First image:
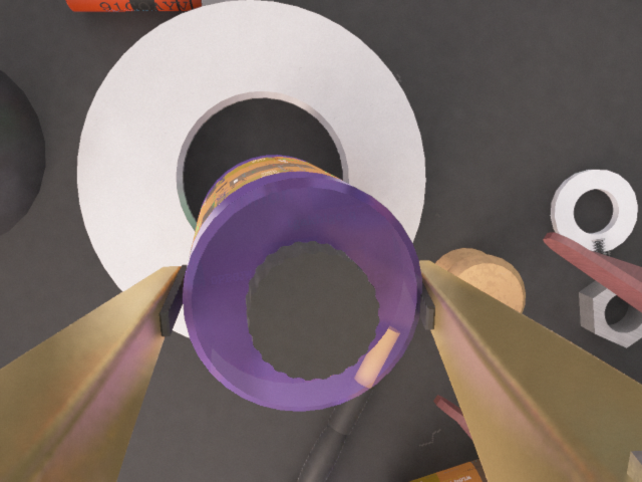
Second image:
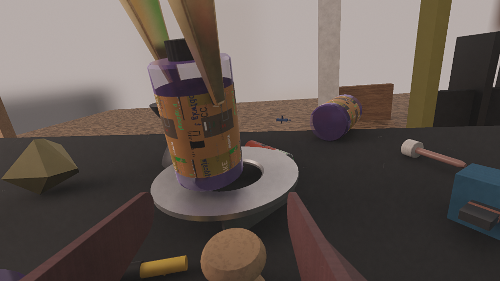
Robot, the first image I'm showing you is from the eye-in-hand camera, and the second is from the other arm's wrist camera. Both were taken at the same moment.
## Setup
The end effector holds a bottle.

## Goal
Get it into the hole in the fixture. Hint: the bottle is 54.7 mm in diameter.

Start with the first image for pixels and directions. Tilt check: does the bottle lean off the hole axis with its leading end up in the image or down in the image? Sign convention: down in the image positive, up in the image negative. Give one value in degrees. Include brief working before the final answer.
Leading end at (274, 230)
50 mm back along its center line: (288, 260)
If it were straight, that would be at (266, 247)
The difference has a component of 13.9 px down in the image
At about 3.49 px/mm, that's 13.9 / 3.49 = 4.0 mm
Its rear end leans asin(4.0 / 50) = 5° that way, so its leading end points up in the image
Answer: -5
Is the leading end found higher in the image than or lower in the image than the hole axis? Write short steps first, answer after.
Leading end at (274, 230), hole at (262, 179)
Gap along the axis ≈ 9.1 mm
Pushed straight in, it lands at (275, 228)
Its miss has a component of 48.9 px down in the image
Scale that way ≈ 2.67 px/mm
Offset = 48.9 / 2.67 = 18.3 mm
Answer: lower
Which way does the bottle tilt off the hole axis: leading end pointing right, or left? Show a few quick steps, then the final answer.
Leading end at (274, 230)
50 mm back along its center line: (288, 260)
If it were straight, that would be at (266, 247)
The difference has a component of 21.9 px right
At about 3.52 px/mm, that's 21.9 / 3.52 = 6.2 mm
Its rear end leans asin(6.2 / 50) = 7° that way, so its leading end points left
Answer: left
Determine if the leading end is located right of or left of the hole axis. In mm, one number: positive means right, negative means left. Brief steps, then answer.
Leading end at (274, 230), hole at (262, 179)
Gap along the axis ≈ 9.1 mm
Pushed straight in, it lands at (275, 228)
Its miss has a component of 12.3 px right
Scale that way ≈ 2.67 px/mm
Offset = 12.3 / 2.67 = 4.6 mm
Answer: 4.6
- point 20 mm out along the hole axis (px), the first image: (259, 180)
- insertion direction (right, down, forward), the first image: [-0.02, -0.12, 0.99]
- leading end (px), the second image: (210, 171)
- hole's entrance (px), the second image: (228, 172)
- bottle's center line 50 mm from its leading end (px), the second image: (200, 115)
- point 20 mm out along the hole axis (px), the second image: (225, 152)
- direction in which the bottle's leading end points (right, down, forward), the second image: [0.09, 0.89, 0.44]
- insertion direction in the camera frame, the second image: [0.09, 0.95, 0.30]
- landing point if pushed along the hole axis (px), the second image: (212, 181)
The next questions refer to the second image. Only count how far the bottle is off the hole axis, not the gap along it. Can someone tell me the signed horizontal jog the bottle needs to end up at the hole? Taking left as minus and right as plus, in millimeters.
+14.7 mm
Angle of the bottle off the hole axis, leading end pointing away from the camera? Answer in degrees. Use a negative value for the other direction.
8
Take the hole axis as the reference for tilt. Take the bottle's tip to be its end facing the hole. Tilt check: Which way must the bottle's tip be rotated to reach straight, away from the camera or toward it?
The tip must be rotated 8° toward the camera.
